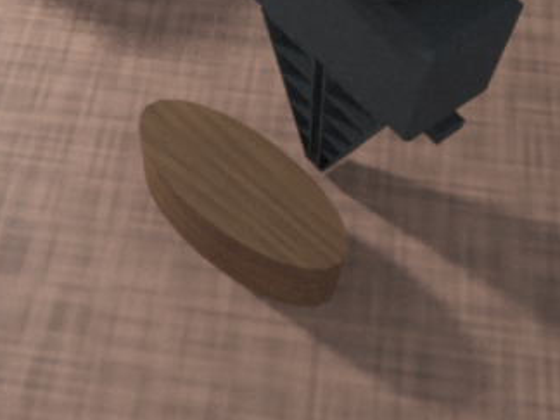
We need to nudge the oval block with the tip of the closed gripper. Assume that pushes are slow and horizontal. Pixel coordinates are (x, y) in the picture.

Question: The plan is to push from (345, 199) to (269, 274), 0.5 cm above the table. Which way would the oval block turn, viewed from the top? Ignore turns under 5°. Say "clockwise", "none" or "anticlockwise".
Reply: clockwise
